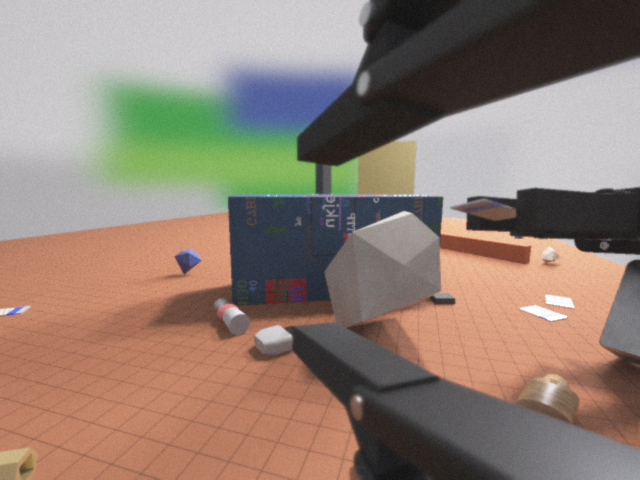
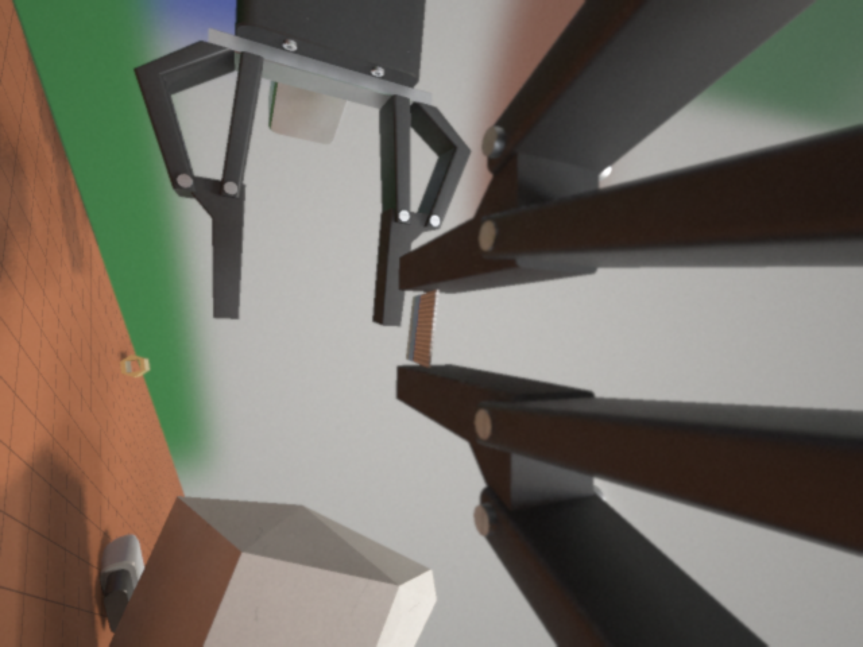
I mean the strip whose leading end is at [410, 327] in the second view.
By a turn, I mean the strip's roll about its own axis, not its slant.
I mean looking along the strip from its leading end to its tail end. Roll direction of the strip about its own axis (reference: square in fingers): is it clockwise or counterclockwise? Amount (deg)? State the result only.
Counterclockwise, 5.1°
